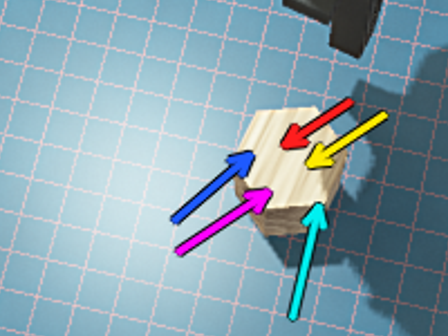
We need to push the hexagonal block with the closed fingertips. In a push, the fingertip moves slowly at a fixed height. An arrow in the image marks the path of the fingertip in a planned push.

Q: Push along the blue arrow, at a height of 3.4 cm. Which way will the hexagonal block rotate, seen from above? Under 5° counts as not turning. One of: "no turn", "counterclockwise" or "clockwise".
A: clockwise
